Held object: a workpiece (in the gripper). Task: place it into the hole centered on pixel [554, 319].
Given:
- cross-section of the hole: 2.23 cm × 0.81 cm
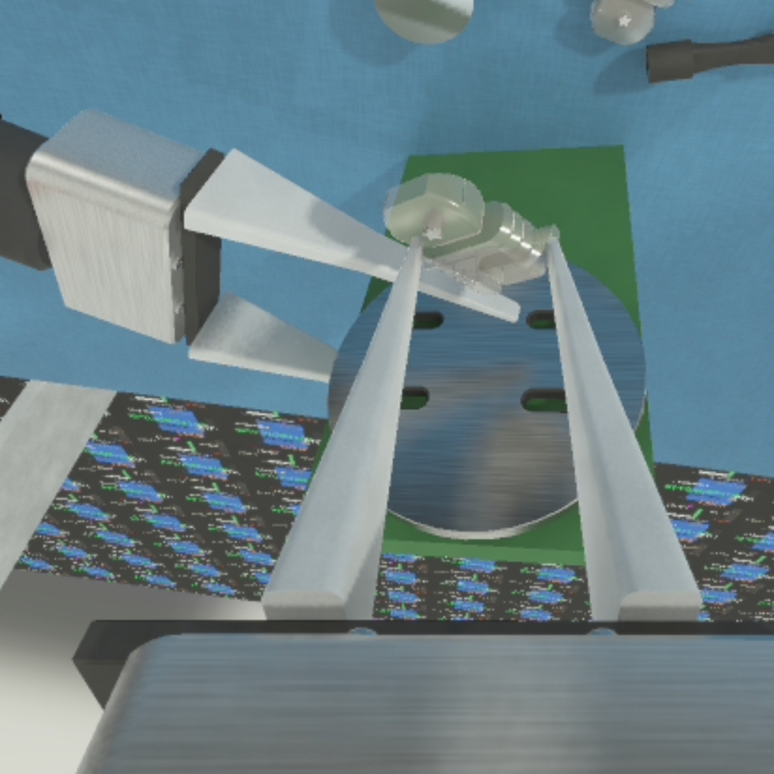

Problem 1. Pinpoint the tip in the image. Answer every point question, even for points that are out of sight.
(523, 274)

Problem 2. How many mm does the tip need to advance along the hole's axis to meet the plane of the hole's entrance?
48.2 mm

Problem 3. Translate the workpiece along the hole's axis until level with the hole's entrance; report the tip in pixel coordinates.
(535, 351)

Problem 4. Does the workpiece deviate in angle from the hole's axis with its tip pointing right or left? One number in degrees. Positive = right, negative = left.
30

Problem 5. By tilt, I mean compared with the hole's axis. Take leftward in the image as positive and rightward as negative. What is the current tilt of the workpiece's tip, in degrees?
-30°

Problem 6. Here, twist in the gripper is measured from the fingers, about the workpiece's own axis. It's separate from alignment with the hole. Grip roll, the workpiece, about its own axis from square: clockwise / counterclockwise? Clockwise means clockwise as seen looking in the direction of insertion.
Clockwise

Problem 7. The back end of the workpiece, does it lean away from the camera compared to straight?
No

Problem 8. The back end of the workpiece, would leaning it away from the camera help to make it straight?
Yes

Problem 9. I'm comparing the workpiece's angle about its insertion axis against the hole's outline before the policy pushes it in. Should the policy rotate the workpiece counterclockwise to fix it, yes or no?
Yes.

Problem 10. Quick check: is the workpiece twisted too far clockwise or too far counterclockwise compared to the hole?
clockwise

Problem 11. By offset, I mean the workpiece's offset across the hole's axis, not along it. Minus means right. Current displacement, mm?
9.4 mm

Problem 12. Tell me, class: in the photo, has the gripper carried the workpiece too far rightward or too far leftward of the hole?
It has carried it too far leftward.

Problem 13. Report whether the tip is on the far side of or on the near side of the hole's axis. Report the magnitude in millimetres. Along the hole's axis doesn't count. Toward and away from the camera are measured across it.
14.8 mm to the near side

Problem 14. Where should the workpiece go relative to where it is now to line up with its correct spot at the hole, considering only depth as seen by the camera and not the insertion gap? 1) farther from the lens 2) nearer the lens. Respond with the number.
1
